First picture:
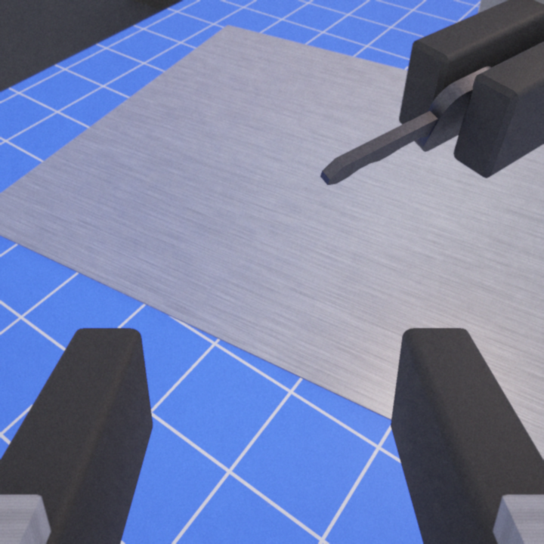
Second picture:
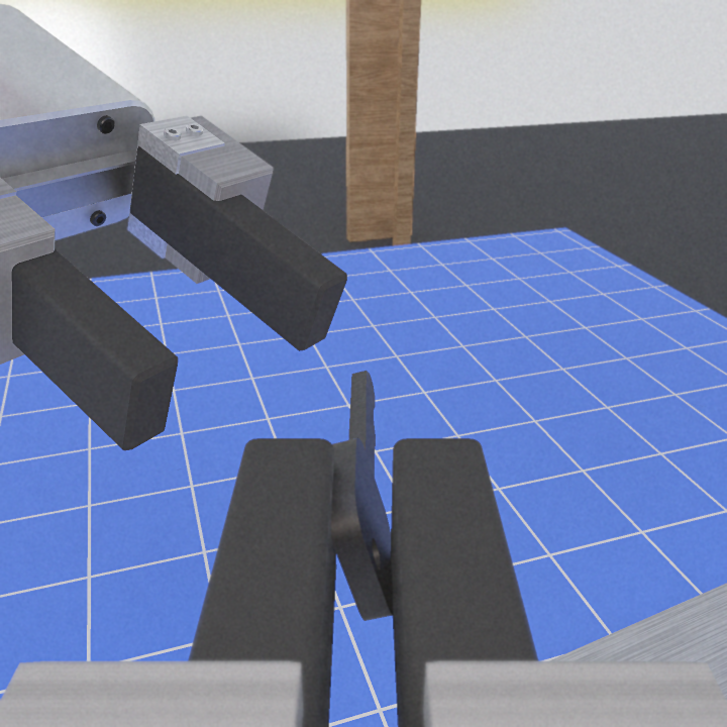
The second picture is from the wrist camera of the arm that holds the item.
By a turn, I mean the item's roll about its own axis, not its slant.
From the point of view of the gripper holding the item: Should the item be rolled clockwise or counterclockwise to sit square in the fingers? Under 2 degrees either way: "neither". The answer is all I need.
Clockwise
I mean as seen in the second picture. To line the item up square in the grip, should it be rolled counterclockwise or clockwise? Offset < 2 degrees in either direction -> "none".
Clockwise
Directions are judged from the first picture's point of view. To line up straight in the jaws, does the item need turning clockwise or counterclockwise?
Counterclockwise
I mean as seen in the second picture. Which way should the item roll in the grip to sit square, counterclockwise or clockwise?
Clockwise
